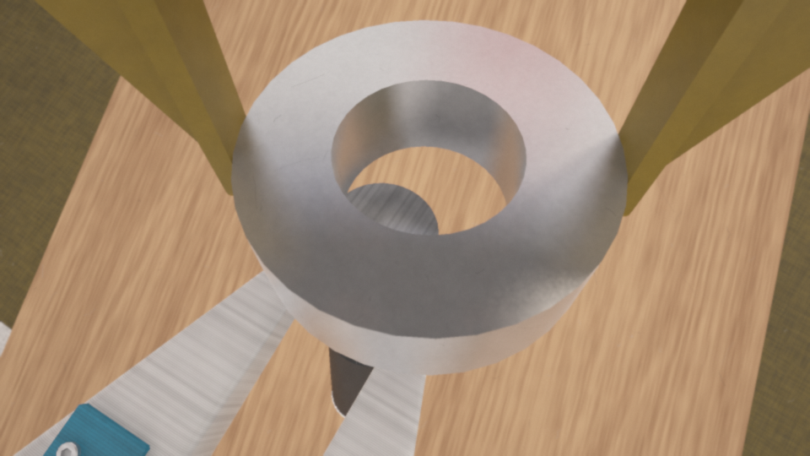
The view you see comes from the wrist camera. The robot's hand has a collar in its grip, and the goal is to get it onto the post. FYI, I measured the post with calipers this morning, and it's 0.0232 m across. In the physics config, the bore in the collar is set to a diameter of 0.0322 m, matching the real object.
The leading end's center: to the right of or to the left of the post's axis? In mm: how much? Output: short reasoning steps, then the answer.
Leading end at (425,211), post at (383,228)
Gap along the axis ≈ 8.1 mm
Pushed straight on, it lands at (420,231)
Its miss has a component of 36.2 px to the right
Scale that way ≈ 4.8 px/mm
Offset = 36.2 / 4.8 = 7.5 mm
Answer: 7.5 mm right
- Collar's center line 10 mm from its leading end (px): (426,181)
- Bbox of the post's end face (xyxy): [327, 183, 438, 279]
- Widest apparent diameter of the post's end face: 111 px
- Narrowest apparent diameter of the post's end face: 96 px
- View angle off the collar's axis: 32°
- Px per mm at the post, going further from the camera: 4.2
